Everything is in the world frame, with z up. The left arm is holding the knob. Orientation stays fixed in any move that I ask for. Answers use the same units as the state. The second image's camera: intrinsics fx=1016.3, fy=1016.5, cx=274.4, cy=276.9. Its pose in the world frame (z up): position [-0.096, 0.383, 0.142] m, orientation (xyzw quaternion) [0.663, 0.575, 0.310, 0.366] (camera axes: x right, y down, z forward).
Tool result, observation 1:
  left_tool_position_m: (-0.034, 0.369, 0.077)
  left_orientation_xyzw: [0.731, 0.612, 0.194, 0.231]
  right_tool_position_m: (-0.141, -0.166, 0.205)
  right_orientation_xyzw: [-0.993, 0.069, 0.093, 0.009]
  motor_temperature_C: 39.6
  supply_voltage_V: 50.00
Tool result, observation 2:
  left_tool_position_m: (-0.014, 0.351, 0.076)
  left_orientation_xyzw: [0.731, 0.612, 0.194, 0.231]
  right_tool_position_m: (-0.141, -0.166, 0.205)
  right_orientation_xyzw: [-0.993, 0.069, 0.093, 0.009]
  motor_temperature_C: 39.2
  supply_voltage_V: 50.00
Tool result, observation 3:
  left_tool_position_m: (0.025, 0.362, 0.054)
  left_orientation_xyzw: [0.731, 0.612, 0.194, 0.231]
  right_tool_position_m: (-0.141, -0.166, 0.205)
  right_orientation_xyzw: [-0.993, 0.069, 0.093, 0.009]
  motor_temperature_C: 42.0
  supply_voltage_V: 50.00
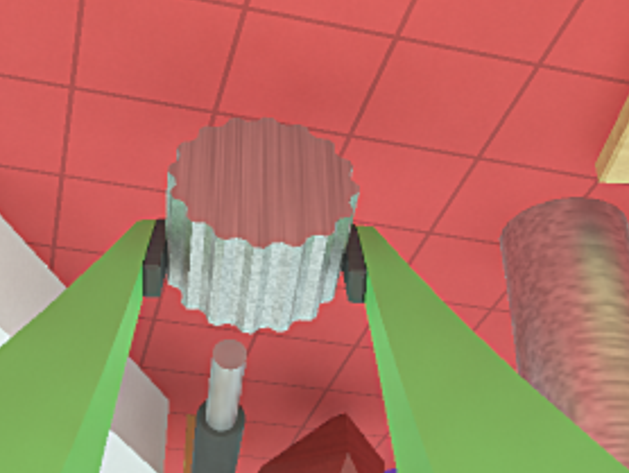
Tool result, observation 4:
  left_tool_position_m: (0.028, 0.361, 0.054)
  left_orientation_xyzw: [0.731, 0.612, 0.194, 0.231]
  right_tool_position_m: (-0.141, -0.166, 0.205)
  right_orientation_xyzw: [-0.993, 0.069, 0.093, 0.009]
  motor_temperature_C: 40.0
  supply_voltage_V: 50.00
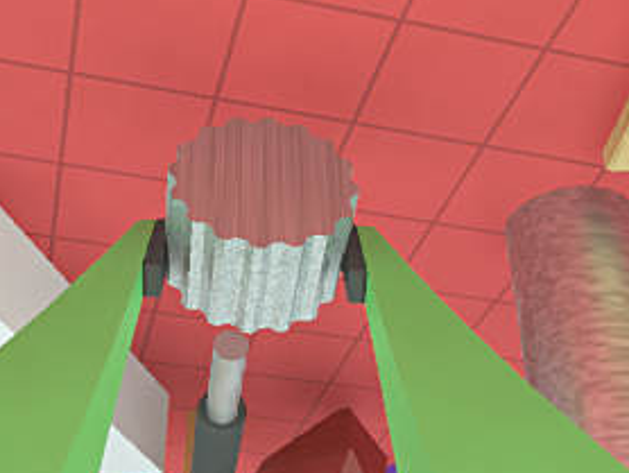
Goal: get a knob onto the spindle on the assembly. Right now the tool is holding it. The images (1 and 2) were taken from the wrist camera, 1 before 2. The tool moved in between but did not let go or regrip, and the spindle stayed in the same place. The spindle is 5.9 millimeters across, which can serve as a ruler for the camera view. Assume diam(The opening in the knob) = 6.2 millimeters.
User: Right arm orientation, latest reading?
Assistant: [-0.993, 0.069, 0.093, 0.009]
